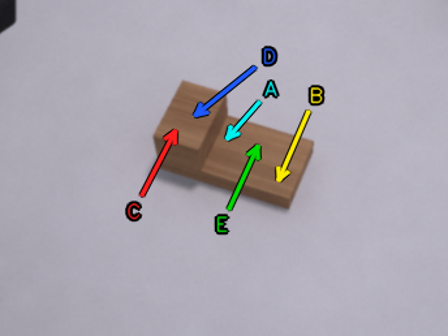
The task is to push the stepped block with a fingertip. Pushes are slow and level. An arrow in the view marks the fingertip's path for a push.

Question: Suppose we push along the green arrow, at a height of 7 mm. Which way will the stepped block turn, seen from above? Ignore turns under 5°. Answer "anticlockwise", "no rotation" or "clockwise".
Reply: anticlockwise
